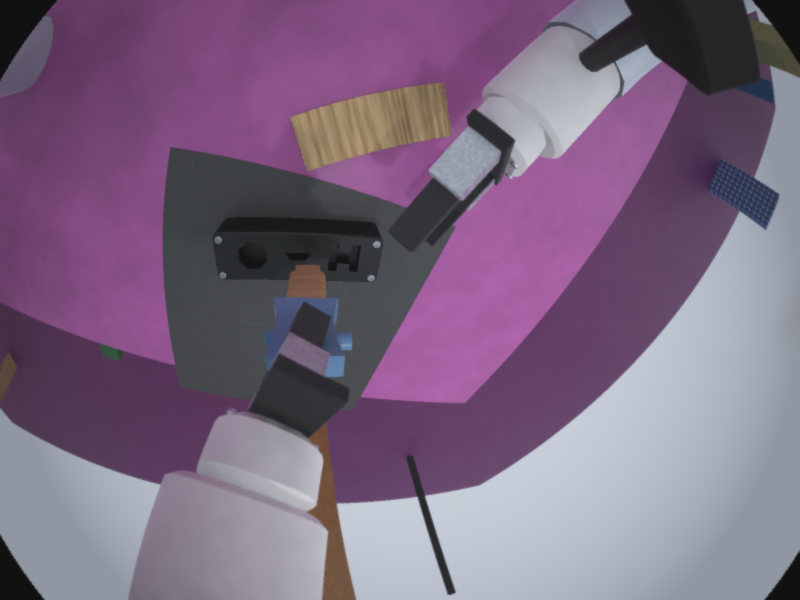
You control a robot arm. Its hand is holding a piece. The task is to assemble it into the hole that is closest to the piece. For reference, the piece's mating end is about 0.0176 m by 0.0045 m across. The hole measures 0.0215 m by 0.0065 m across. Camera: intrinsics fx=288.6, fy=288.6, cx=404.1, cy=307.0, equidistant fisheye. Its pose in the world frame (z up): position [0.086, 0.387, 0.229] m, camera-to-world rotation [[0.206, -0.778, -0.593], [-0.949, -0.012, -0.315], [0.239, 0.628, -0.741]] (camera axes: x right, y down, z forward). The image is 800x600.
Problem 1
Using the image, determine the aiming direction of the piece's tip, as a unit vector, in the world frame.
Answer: [0.00, 0.00, -1.00]

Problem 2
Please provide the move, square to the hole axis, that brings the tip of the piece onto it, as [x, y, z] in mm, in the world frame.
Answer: [0.2, 8.5, 0.0]

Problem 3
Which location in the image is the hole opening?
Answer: (297, 256)

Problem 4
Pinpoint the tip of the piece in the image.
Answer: (308, 267)

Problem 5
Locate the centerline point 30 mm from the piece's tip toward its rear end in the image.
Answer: (306, 291)

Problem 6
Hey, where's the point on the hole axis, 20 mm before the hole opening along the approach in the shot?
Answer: (296, 270)

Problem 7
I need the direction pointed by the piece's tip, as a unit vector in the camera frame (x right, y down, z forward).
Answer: [-0.24, -0.63, 0.74]

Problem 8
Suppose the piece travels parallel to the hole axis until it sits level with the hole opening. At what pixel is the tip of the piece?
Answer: (308, 257)
